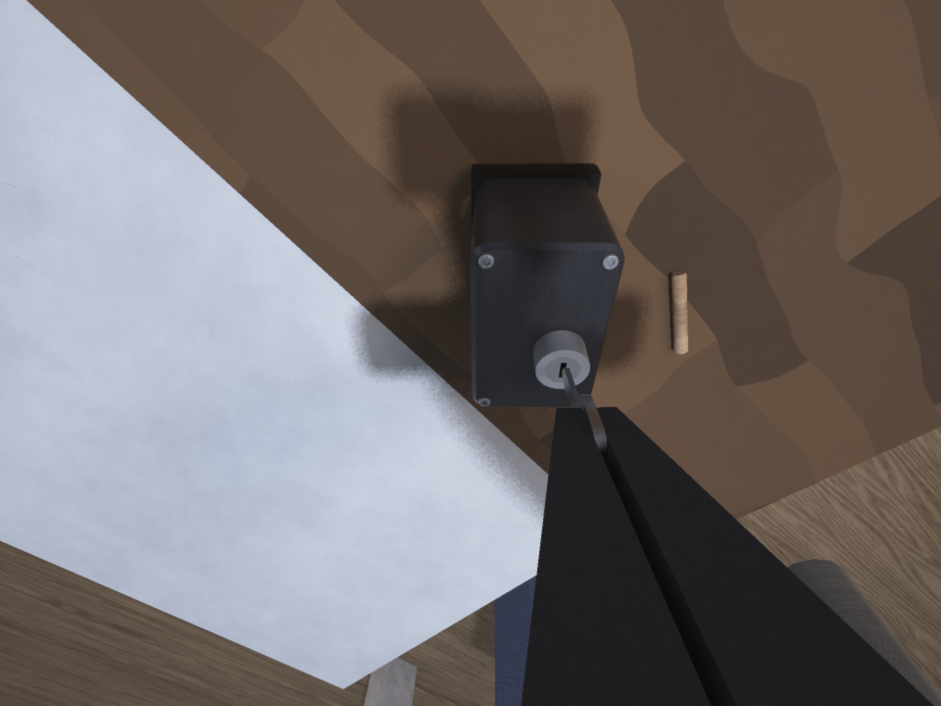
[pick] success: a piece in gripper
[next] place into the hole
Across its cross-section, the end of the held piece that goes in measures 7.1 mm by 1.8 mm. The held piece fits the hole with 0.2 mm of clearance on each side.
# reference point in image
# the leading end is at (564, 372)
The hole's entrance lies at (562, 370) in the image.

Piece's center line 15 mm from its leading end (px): (572, 395)
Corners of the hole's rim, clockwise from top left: (560, 362), (566, 362), (564, 377), (558, 377)
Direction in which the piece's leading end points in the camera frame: [0.04, -0.45, 0.89]
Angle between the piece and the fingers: 0°
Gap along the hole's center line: 6.8 mm
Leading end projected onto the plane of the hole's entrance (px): (562, 359)
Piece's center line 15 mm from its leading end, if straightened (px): (570, 405)

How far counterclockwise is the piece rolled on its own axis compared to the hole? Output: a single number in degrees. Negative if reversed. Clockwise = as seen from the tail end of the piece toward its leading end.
3

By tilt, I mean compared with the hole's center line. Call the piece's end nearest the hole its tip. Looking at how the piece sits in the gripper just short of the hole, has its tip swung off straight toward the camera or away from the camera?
Its tip has swung 15° away from the camera.

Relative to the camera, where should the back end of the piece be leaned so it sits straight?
Away from the camera

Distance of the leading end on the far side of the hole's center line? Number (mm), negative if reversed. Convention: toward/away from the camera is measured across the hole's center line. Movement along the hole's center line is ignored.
-5.3

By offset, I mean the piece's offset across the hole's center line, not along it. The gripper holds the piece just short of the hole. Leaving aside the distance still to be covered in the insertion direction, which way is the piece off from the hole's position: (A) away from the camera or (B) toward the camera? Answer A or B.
B

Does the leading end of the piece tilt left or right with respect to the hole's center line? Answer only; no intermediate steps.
Left

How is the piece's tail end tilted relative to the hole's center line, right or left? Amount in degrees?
4° right
